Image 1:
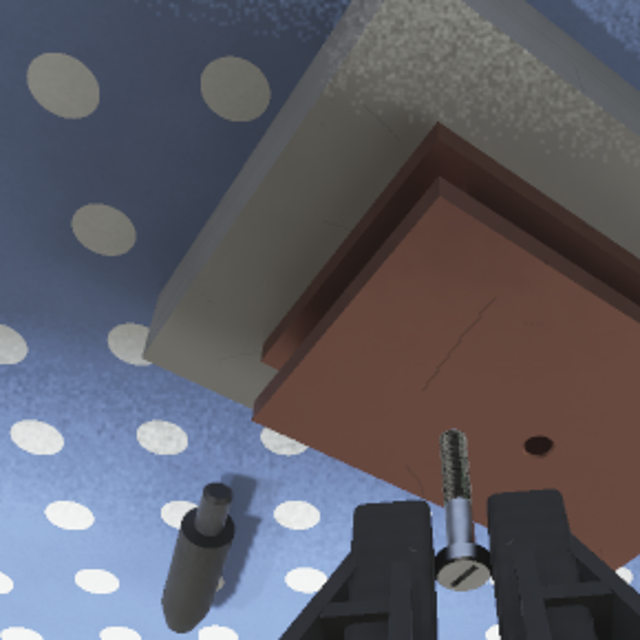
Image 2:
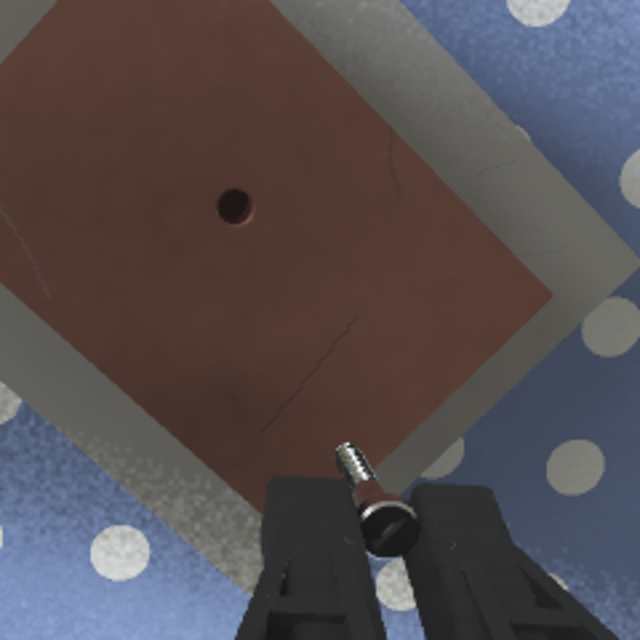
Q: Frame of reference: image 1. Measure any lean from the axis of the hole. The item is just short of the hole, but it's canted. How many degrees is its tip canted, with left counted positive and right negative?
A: +2°
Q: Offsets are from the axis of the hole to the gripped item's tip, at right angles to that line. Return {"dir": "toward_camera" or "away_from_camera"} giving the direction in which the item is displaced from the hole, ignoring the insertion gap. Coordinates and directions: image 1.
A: {"dir": "toward_camera"}
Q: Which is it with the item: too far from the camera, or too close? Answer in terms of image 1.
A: Too close to the camera, 22.4 mm.
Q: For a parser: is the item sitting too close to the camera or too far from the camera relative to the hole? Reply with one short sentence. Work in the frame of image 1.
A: It is too close to the camera.
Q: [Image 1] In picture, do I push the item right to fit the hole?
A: Yes
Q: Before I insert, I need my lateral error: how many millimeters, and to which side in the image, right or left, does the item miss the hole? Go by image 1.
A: 10.4 mm, left
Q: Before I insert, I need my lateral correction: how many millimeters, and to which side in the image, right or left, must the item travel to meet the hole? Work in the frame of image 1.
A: 10.4 mm, right
